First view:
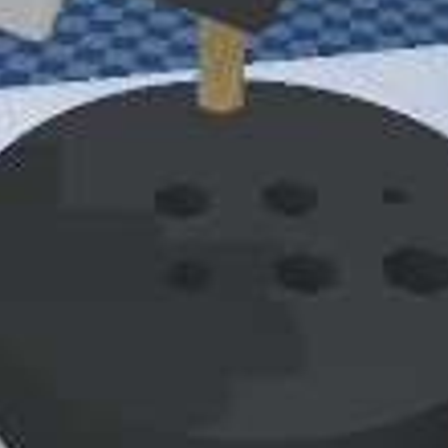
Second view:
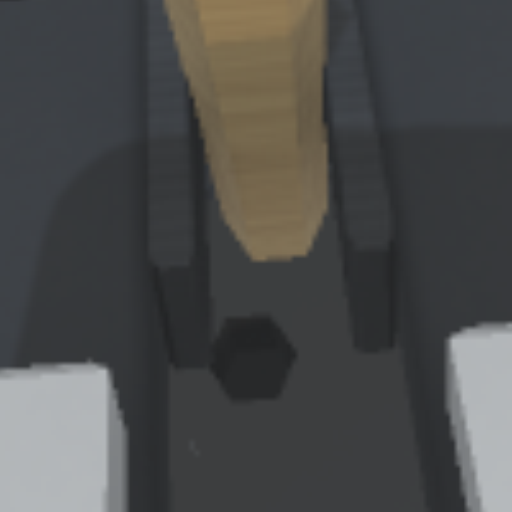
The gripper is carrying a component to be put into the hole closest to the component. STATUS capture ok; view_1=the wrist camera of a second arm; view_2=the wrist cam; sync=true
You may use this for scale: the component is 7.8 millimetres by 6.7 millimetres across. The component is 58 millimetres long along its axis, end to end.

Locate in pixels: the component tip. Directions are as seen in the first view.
(219, 100)

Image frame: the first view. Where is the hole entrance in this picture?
(190, 276)

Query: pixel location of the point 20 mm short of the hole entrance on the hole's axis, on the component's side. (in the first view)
(191, 184)

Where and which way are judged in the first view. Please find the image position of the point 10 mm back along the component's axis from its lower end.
(221, 42)

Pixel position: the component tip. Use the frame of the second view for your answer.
(275, 213)

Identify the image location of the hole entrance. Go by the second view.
(251, 357)

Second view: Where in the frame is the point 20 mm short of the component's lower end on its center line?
(263, 132)

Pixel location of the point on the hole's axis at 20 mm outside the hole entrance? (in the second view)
(239, 319)

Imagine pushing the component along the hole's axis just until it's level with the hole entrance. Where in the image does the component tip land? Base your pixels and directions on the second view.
(289, 313)

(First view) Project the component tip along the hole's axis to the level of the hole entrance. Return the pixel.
(213, 289)

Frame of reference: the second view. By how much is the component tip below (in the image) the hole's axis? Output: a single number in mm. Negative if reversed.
-4

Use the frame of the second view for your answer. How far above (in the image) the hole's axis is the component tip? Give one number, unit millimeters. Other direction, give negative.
4

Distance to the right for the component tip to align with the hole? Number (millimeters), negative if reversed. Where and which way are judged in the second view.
-4
